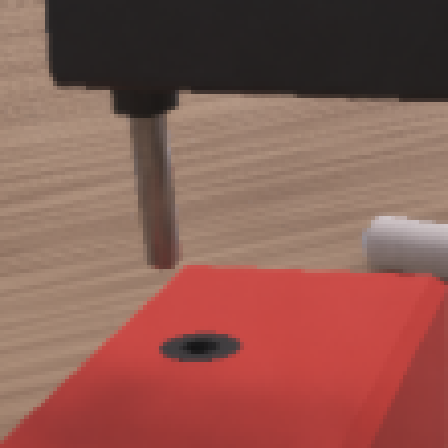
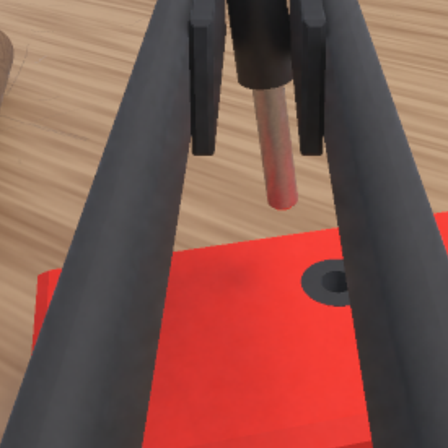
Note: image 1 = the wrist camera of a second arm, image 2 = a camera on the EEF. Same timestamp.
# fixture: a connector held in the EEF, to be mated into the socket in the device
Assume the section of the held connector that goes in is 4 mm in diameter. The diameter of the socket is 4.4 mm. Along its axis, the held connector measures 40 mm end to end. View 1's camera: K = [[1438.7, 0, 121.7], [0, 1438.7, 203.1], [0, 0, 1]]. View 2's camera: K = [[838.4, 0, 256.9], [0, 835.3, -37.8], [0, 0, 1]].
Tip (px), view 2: (283, 204)
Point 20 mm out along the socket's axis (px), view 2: (336, 147)
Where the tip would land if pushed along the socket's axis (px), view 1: (171, 367)
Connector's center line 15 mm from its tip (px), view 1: (149, 134)
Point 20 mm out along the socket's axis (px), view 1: (190, 179)
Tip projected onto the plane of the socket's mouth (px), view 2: (285, 283)
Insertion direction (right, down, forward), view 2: [0.03, 0.96, 0.28]
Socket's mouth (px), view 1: (200, 347)
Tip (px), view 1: (164, 264)
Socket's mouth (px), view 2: (337, 281)
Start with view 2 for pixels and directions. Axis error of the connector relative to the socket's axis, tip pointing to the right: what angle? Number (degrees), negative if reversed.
5
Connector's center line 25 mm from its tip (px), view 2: (259, 23)
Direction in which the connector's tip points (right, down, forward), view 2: [0.12, 0.95, 0.29]
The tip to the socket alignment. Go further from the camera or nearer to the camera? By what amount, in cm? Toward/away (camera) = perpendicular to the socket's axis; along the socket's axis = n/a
Further, 0.04 cm
